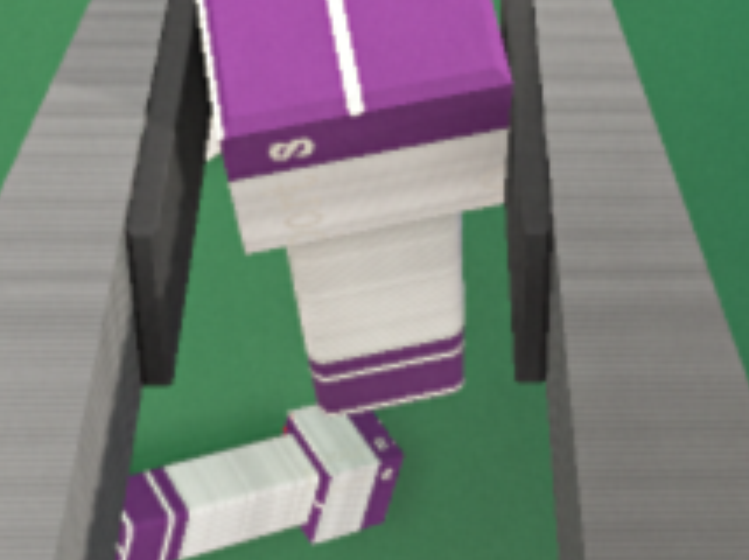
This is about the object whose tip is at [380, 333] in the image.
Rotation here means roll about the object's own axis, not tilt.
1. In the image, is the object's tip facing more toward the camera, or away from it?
Away

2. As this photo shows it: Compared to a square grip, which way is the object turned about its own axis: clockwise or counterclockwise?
Counterclockwise
